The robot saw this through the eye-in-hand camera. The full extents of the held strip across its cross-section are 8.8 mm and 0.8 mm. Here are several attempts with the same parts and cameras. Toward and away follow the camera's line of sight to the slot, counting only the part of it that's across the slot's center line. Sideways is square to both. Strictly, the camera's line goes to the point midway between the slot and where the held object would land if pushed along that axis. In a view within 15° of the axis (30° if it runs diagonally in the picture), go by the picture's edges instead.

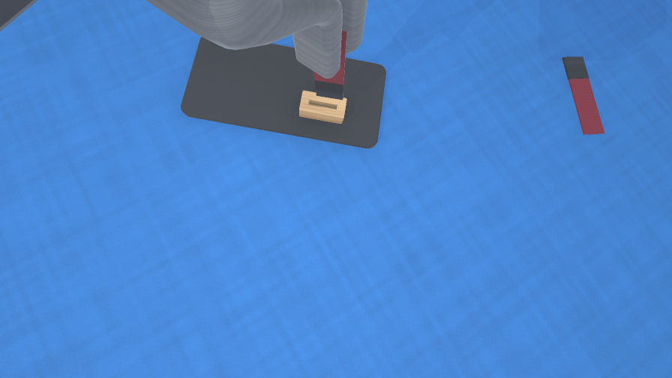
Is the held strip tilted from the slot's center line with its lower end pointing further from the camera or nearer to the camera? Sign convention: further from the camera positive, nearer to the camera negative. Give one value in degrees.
3
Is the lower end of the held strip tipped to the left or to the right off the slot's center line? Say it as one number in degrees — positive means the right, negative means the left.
6
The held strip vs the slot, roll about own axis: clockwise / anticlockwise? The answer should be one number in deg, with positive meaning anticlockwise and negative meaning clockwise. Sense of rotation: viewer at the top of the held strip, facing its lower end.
-1
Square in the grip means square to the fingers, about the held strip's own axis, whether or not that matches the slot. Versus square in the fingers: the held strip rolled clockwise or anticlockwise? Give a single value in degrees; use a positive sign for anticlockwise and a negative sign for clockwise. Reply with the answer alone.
26

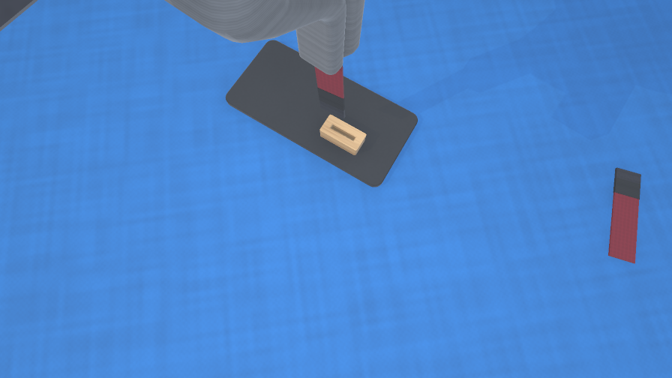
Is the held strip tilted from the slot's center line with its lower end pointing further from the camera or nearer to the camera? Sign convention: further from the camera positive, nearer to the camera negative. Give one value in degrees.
-7
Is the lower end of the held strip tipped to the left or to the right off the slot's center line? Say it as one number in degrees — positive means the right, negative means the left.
5
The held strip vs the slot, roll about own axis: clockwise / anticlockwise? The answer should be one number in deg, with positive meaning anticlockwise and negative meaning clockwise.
1
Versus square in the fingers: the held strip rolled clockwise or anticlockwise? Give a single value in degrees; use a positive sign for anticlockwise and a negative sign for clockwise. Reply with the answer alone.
6

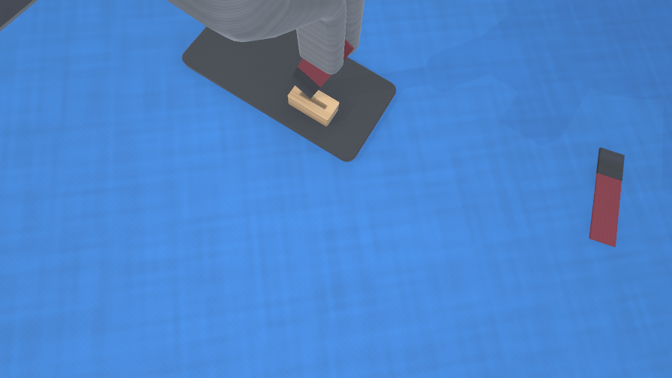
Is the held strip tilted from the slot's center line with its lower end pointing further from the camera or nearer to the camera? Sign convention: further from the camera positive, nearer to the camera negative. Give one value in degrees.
9
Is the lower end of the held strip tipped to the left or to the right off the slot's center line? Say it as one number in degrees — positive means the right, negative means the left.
-16
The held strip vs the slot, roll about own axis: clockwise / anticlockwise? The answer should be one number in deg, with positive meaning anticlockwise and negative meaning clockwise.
-4
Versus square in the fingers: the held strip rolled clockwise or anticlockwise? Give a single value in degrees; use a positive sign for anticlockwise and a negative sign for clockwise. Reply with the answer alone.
0

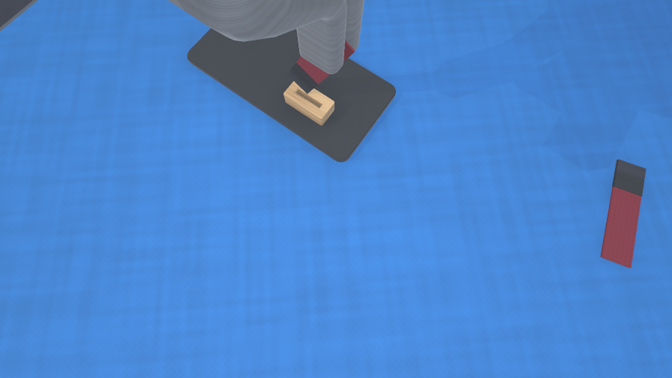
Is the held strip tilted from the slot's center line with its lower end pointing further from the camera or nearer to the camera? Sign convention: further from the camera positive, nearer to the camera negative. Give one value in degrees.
17
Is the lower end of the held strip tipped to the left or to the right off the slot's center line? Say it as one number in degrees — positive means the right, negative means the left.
-20
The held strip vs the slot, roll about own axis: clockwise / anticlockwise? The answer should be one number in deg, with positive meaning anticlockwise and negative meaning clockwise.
-1
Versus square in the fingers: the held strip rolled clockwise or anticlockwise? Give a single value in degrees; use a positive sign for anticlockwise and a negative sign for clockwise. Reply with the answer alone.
-1

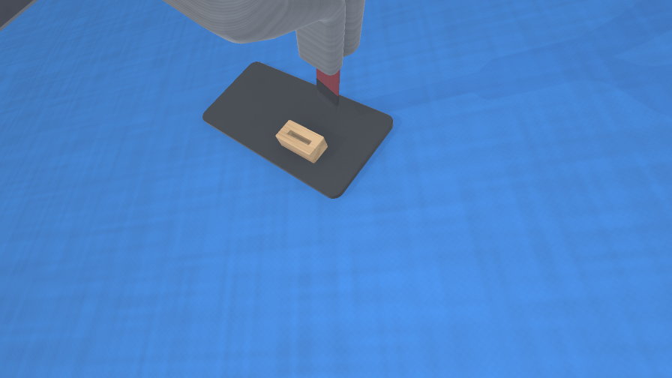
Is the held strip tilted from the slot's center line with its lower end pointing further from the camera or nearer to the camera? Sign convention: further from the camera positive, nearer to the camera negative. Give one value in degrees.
17
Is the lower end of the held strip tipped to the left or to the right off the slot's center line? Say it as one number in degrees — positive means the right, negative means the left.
-9
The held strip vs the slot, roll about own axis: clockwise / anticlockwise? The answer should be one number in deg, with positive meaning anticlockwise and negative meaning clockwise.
-8
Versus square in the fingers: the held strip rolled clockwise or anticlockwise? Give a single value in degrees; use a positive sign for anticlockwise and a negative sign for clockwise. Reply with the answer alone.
-8
